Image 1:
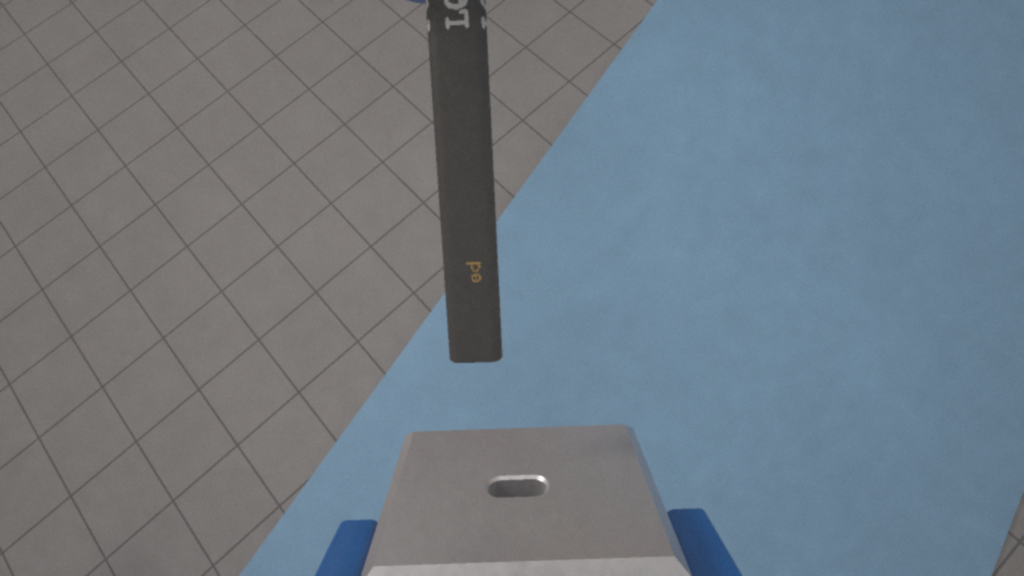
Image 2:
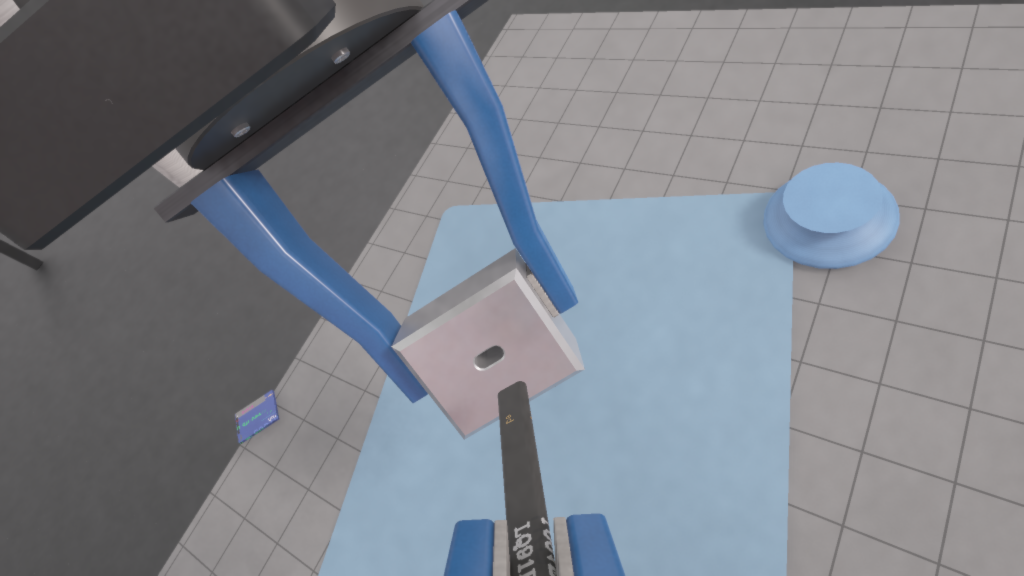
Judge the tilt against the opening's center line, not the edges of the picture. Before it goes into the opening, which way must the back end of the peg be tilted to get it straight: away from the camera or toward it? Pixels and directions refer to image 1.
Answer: The back end must be tilted 5.1° toward the camera.
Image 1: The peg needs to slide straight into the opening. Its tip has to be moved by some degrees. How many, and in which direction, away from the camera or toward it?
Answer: 5.1 degrees, away from the camera.
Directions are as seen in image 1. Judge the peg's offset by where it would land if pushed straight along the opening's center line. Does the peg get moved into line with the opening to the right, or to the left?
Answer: right
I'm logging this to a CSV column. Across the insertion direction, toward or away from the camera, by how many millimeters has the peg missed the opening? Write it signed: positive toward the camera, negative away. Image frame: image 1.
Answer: -3.9
